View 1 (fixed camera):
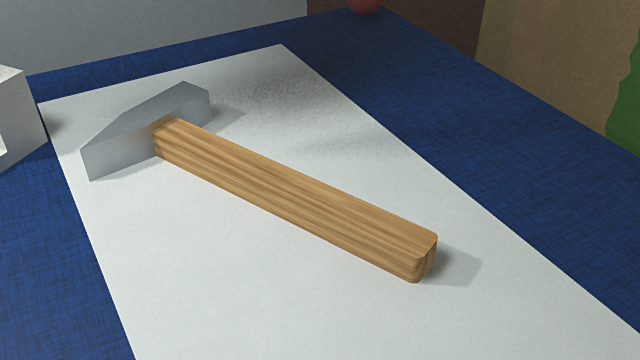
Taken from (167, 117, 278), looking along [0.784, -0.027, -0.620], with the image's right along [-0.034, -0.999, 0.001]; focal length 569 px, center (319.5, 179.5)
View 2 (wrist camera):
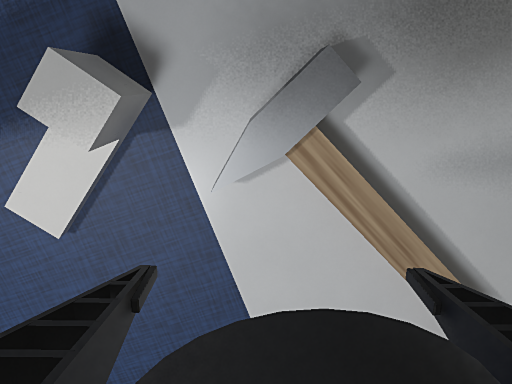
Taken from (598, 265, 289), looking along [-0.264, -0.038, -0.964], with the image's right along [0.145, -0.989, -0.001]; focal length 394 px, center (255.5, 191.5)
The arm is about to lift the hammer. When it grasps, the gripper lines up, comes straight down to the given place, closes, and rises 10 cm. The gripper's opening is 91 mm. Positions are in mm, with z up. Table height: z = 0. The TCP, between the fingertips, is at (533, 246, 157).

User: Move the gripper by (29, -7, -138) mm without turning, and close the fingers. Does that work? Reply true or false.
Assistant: false
